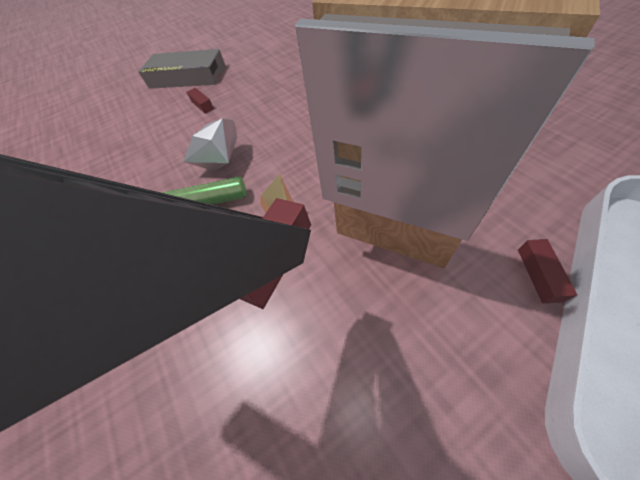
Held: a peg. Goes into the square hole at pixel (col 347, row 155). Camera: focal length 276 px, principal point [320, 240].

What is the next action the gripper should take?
Roll the peg 5.5 degrees clockwise, as seen from its tail end. Move the peg 6 mm to the right and 4 mm toward the viewer. Then guide it straight in.
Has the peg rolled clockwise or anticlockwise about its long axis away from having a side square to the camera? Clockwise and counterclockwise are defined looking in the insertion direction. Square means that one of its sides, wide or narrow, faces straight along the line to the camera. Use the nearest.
Anticlockwise
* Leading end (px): [294, 211]
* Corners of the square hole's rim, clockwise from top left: [332, 140], [361, 146], [360, 169], [334, 163]
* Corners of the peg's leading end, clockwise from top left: [276, 197], [304, 204], [311, 224], [286, 217]
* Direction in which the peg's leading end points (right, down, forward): [0.42, -0.79, 0.44]
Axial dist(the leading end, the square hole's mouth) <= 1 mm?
No
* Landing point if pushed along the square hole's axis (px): [331, 152]
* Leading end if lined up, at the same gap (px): [312, 216]
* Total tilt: 0.0 degrees
